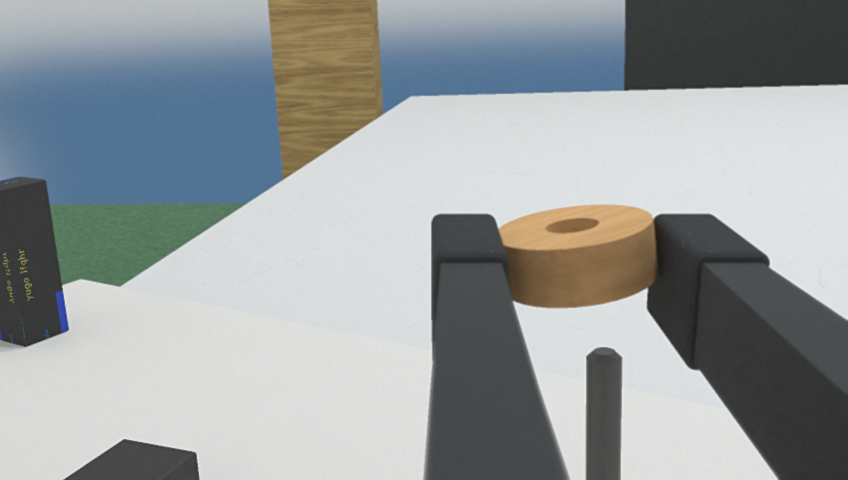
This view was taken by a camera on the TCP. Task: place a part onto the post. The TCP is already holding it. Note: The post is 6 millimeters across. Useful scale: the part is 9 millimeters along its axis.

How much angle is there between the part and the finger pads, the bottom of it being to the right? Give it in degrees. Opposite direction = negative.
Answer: 9

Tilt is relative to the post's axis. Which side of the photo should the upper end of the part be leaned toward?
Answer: The right.

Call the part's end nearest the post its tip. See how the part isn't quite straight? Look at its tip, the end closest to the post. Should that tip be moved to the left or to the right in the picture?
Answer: Left

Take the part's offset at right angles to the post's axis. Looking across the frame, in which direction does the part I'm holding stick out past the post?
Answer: To the left.

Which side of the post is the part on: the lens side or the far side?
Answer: the lens side

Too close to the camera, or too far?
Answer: Too close.

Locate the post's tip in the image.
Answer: (604, 350)

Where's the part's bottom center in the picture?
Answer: (578, 281)

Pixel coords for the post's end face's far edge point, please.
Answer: (604, 346)

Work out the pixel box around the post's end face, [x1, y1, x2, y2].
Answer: [593, 346, 615, 355]

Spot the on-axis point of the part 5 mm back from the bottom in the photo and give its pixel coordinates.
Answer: (574, 249)

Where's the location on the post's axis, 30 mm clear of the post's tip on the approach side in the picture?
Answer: (606, 173)

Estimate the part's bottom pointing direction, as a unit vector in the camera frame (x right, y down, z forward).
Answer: [0.16, 0.95, 0.26]

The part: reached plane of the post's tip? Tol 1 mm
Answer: no

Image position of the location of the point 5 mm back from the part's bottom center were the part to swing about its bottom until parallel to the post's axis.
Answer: (578, 249)

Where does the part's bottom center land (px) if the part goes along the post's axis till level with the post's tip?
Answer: (578, 374)
